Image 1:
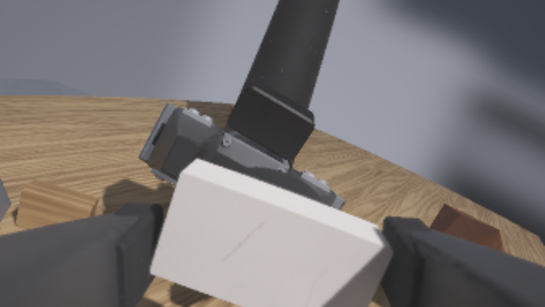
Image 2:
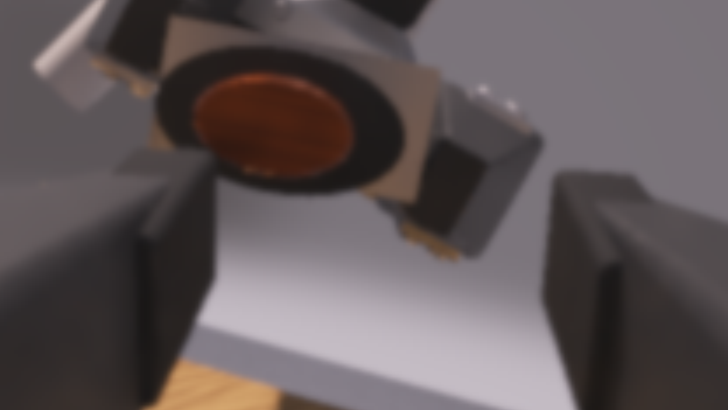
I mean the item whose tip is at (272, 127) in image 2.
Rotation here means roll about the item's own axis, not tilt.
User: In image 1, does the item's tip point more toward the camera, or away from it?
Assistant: away

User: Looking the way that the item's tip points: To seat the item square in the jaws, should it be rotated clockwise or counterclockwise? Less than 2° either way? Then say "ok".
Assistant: counterclockwise
